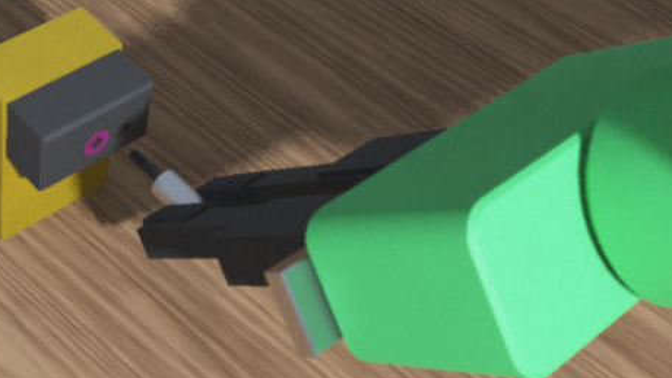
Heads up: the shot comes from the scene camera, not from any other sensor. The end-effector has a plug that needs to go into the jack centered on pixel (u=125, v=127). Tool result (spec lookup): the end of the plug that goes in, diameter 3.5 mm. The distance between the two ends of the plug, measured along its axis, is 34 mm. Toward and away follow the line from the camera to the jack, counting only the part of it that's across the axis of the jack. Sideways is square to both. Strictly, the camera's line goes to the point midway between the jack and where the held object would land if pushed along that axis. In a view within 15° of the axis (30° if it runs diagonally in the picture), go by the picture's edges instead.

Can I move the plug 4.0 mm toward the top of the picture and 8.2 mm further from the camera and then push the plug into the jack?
Not yet. That move goes the wrong way. Shift the plug 4.0 mm toward the top of the picture and 8.2 mm nearer to the camera. Then slide it straight in.
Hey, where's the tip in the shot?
(132, 153)
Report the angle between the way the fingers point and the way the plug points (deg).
48
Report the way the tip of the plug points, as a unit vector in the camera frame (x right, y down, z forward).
[-0.64, -0.62, 0.45]
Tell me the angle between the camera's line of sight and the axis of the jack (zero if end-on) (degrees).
60
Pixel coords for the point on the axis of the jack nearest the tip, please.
(132, 134)
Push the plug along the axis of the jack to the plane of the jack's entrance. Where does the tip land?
(125, 146)
